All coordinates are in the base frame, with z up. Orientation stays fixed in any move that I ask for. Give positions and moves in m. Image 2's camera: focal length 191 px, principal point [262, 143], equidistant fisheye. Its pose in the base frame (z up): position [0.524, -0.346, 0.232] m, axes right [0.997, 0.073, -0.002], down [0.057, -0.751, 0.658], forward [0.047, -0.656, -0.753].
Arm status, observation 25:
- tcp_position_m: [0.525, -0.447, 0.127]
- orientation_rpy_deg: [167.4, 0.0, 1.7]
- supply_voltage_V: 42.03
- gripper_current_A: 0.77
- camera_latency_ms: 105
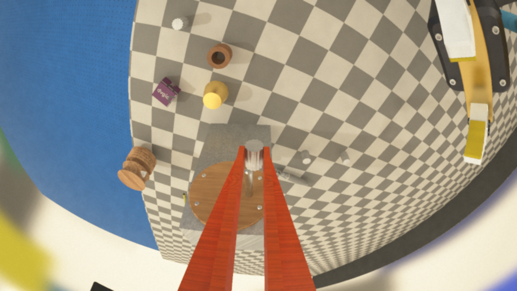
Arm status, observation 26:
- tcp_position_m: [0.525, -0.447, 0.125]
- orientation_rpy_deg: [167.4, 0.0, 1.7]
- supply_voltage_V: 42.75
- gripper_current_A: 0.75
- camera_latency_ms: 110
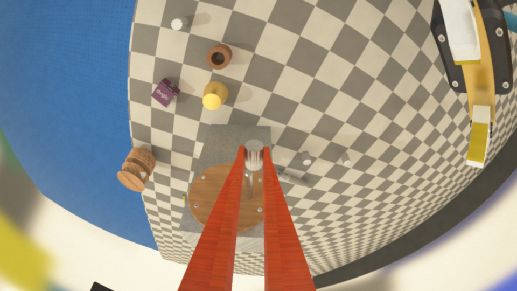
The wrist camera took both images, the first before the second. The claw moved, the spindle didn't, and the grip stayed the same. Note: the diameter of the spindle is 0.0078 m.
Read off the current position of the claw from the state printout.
[0.525, -0.447, 0.125]
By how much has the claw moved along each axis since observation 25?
[0.000, 0.000, -0.002]
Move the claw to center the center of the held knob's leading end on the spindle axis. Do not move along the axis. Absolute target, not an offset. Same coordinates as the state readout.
[0.521, -0.447, 0.124]
